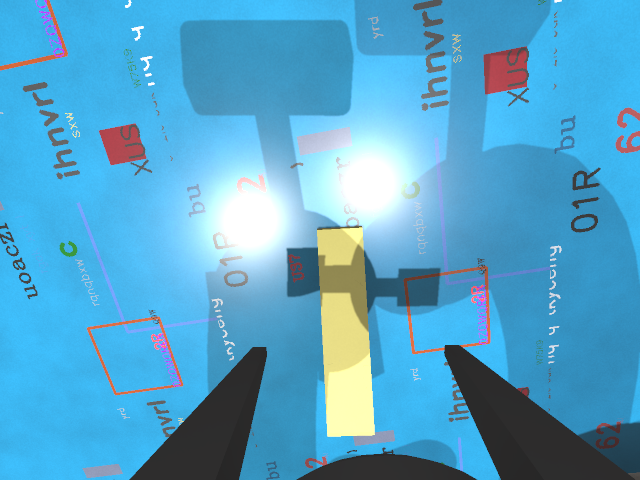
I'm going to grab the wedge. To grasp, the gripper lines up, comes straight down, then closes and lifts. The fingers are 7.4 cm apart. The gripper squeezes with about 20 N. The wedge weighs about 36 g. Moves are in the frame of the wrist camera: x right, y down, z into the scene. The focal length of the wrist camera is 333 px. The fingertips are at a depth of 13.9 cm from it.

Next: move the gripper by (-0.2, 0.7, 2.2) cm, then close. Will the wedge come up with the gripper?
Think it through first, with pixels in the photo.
Open fingertips: (269, 350) and (422, 348)
Their height above the table: 2.0 cm
Way in: clear.
The fingers overlap it by 0.5 cm from their tips.
Width at the pads: 2.1 cm
Once gripped, the pads press on it head-on.
Weight: about 36 g
Center of mass: (345, 345), 0.3 cm horizontally from the middle of where it's gripped
The pads can hold that.
Answer: Yes

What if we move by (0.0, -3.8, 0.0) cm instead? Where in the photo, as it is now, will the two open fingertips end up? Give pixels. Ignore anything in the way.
(266, 261) and (444, 258)

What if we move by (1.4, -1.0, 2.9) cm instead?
(304, 311) and (451, 309)

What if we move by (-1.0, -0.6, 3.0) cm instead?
(256, 318) and (401, 316)
